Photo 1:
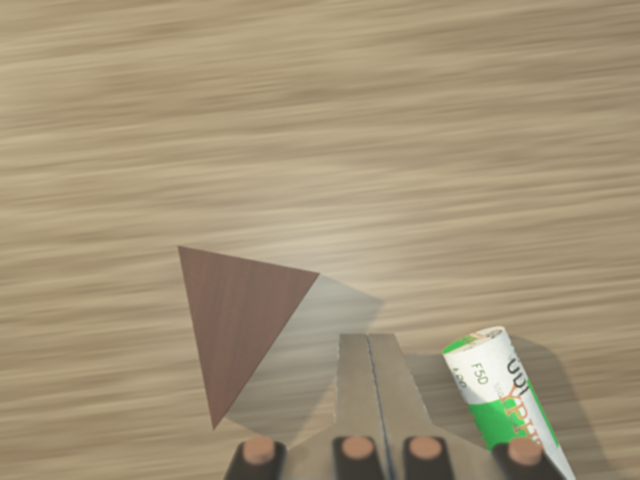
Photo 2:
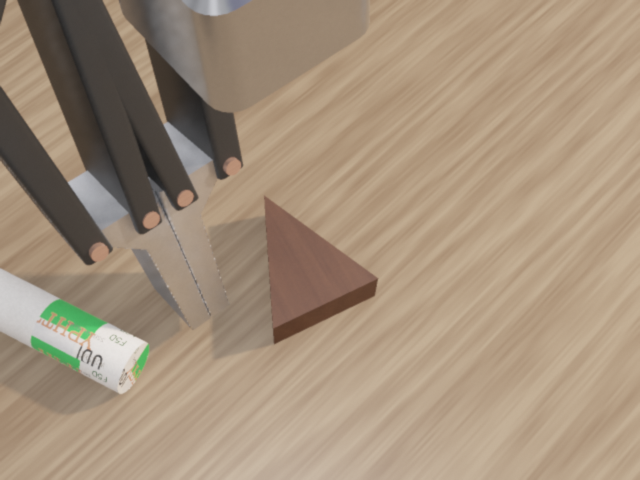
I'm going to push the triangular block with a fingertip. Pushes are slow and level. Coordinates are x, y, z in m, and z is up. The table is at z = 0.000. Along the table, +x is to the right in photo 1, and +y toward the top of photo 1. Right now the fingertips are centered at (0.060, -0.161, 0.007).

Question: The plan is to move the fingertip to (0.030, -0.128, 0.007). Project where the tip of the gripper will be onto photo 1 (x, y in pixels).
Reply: (246, 243)

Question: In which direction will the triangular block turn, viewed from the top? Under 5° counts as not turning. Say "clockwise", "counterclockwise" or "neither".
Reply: counterclockwise
